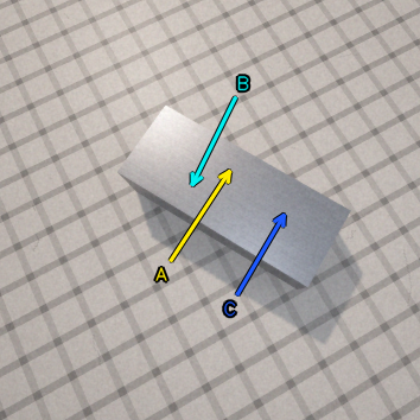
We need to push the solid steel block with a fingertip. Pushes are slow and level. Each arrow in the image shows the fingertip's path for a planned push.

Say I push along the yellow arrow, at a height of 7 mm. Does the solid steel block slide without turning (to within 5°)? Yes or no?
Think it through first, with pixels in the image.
The push goes from (171, 260) to (229, 171).
In the image, it goes mostly up.
The center of mass is at (233, 200).
The push's line passes left of the center of mass.
Pushing up, left of the center of mass, turns it clockwise.
Answer: No
